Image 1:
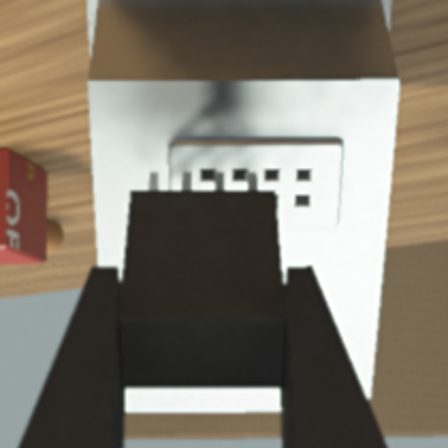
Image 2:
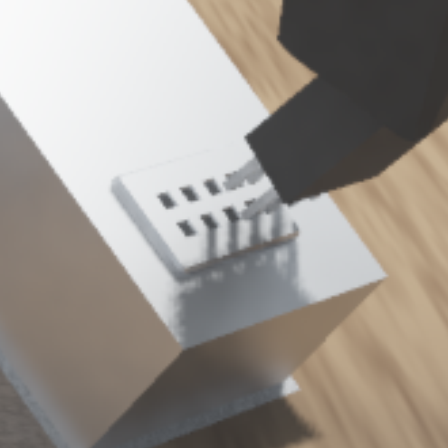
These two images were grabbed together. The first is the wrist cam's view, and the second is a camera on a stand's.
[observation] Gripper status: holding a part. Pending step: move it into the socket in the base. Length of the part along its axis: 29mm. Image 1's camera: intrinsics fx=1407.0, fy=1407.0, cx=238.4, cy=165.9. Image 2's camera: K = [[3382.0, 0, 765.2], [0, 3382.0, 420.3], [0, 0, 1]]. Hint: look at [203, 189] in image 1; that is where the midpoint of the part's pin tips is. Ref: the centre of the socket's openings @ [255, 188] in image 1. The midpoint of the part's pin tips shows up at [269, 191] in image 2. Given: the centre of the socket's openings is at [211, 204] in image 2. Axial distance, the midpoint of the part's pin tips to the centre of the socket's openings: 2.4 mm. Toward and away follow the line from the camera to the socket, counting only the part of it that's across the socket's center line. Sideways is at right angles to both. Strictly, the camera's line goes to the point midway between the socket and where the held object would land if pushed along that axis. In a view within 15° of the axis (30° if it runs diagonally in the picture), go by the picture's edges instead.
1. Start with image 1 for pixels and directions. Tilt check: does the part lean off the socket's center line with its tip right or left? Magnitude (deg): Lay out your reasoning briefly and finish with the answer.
Tip at [203, 189]
20 mm back along its center line: [202, 295]
If it were straight, that would be at [203, 313]
The difference has a component of 0.2 px left
At about 10.43 px/mm, that's 0.2 / 10.43 = 0.0 mm
Its rear end leans asin(0.0 / 20) = 0° that way
Answer: 0°

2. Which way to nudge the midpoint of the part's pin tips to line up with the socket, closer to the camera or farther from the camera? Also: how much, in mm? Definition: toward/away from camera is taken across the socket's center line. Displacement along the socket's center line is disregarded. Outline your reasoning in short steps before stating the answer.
Image 1: tip at [203, 189], socket at [255, 188]
Image 2: tip at [269, 191], socket at [211, 204]
Let g be the gap along the axis, d the offset away from image 1's camera, and s the offset to the right in image 1
s ≈ -5.7 mm
In image 1 it looks -0.1 mm out along the axis: 0.6 g + 0.8 d + 0.02 s = -0.1
In image 2 it looks 3.4 mm across the axis (right is positive): -0.95 d - 0.31 s = 3.4
Solving: g = 2.3 mm, d = -1.7 mm
Answer: 1.7 mm farther

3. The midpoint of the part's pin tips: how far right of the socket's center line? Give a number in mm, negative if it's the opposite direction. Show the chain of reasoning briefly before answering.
Tip at [203, 189], socket at [255, 188]
Gap along the axis ≈ 2.4 mm
Pushed straight in, it lands at [203, 176]
Its miss has a component of 52.0 px left
Scale that way ≈ 9.12 px/mm
Offset = 52.0 / 9.12 = 5.7 mm
Answer: -5.7

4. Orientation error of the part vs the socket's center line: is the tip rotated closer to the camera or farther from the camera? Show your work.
Tip at [203, 189]
20 mm back along its center line: [202, 295]
If it were straight, that would be at [203, 313]
The difference has a component of 17.4 px closer to the camera
At about 7.87 px/mm, that's 17.4 / 7.87 = 2.2 mm
Its rear end leans asin(2.2 / 20) = 6° that way, so its tip points farther from the camera
Answer: Farther
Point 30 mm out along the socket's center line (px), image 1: [266, 380]
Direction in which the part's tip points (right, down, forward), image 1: [-0.02, -0.49, 0.87]
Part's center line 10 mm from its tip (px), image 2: [330, 141]
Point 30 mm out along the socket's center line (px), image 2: [378, 21]
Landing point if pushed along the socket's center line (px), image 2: [256, 205]

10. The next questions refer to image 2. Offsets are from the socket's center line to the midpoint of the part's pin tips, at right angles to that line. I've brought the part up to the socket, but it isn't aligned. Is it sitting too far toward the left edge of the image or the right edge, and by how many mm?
The right edge, 3.4 mm
